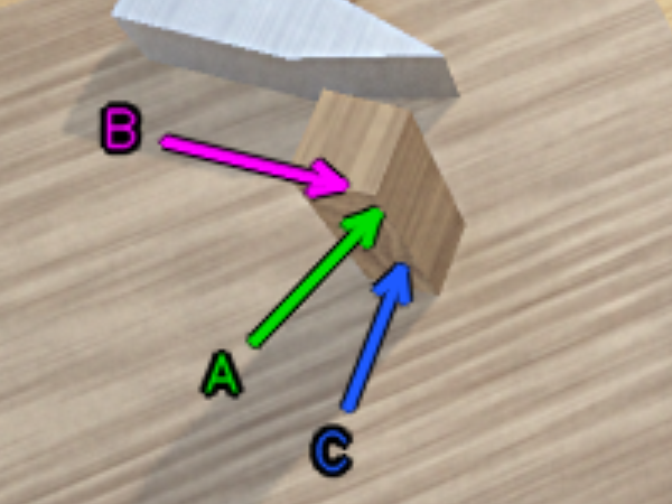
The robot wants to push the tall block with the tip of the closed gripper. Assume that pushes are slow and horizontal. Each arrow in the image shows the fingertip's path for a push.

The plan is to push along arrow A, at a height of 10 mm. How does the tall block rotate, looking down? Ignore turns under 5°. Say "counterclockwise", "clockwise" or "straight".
clockwise
